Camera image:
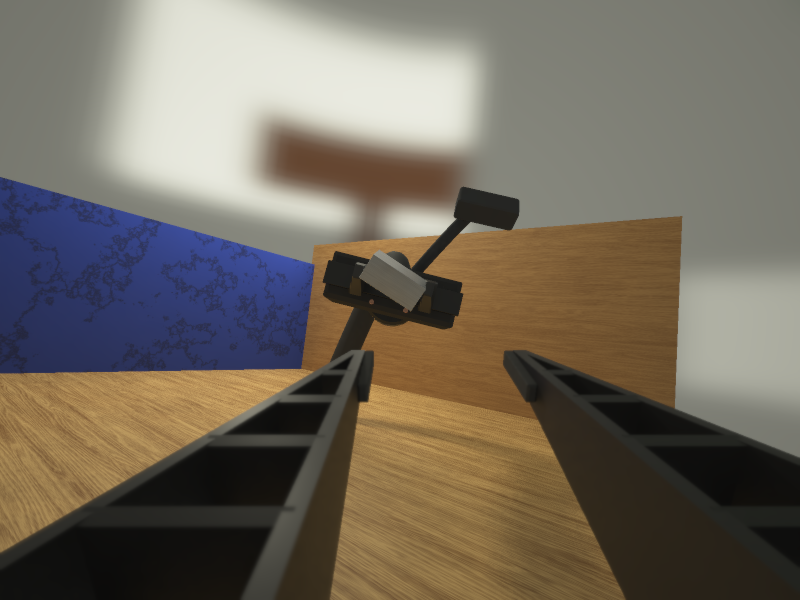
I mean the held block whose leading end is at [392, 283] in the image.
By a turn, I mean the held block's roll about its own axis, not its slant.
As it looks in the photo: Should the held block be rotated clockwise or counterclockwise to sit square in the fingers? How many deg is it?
20° counterclockwise
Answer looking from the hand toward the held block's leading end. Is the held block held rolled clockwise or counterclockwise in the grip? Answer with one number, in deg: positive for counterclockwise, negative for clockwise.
20
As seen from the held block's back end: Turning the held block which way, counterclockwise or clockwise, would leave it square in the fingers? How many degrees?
20° clockwise
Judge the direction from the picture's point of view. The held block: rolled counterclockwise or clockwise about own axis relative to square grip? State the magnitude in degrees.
20° clockwise
